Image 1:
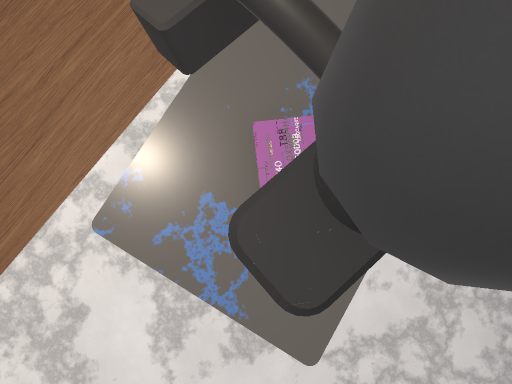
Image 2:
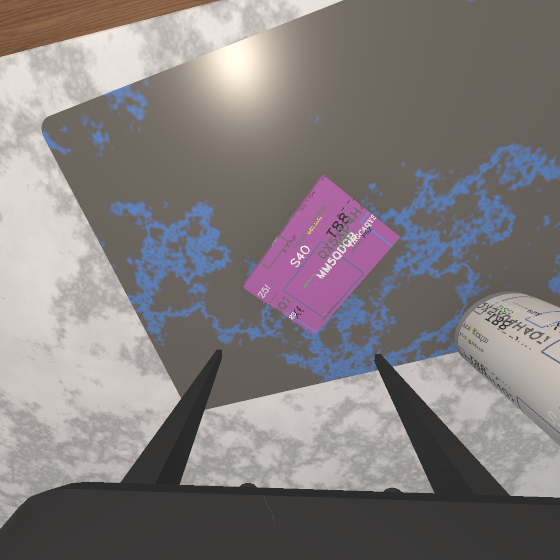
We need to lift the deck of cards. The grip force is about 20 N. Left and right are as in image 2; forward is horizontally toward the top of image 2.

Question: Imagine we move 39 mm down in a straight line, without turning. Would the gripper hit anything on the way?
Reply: No.
